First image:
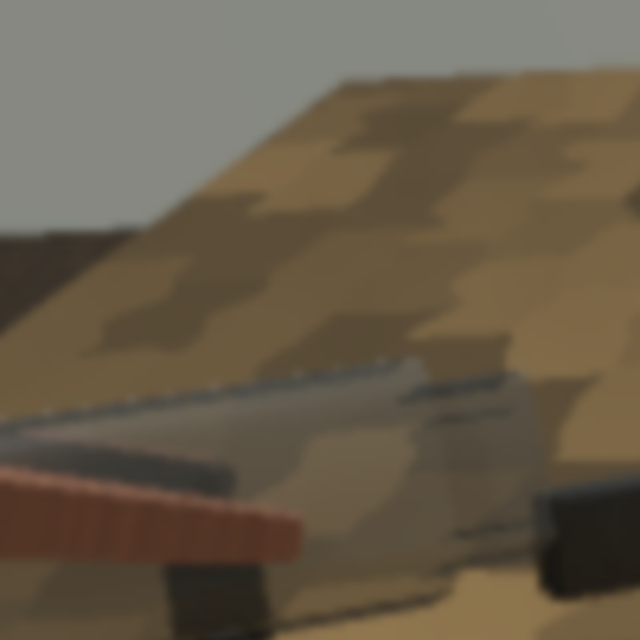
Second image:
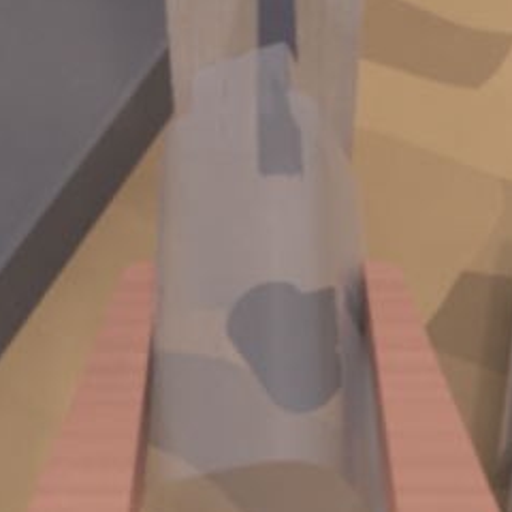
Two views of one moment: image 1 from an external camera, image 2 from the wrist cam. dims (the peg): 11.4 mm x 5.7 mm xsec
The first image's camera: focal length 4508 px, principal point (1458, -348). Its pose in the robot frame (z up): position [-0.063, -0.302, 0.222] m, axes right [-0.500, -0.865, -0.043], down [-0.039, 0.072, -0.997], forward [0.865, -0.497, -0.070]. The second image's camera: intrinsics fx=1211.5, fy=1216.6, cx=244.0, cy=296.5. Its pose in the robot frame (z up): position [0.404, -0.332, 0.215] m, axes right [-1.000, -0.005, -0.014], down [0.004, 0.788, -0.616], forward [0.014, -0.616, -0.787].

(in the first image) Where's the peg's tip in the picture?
(539, 548)
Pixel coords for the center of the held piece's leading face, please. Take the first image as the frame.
(526, 464)
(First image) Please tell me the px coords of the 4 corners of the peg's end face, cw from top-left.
(529, 496), (543, 505), (548, 601), (534, 591)
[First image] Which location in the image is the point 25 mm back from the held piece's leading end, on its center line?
(296, 503)
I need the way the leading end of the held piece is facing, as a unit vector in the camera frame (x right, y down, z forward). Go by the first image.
[0.86, -0.07, 0.50]
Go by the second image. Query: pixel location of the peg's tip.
(278, 152)
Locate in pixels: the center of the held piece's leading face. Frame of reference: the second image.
(263, 106)
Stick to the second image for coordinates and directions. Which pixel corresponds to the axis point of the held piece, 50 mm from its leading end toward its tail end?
(267, 432)
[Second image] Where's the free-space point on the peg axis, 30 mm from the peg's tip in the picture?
(281, 328)
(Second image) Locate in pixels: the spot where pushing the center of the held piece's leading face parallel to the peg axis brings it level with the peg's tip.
(263, 105)
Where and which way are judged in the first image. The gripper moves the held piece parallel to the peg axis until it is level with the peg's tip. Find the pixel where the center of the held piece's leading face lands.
(528, 464)
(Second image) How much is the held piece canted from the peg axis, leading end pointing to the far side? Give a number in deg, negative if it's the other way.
0
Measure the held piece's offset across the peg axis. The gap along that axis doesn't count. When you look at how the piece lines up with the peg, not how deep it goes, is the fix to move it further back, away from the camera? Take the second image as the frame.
Yes
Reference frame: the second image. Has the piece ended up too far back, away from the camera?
No
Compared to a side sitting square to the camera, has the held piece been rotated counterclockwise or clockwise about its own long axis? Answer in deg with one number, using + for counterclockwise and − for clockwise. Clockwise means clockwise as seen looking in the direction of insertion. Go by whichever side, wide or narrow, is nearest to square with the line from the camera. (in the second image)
21
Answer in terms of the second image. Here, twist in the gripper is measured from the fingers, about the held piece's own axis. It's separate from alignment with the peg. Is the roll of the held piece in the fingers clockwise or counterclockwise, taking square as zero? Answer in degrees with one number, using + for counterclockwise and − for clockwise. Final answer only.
21
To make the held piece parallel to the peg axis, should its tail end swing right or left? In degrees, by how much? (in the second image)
0°
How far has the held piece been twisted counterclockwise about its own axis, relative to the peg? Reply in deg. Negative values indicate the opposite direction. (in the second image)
21
